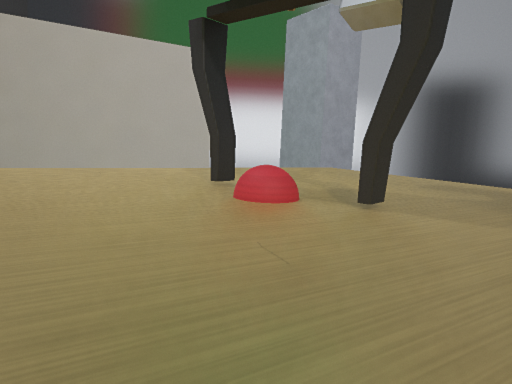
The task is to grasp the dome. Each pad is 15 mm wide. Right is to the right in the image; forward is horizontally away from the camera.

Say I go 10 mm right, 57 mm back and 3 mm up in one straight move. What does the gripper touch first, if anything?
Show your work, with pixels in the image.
Path of the gripper's tip: (285, 189) to (324, 202)
Height above the table: 2 mm to 6 mm
After 40 mm, a finger hits the dome at (242, 184).
Answer: The dome
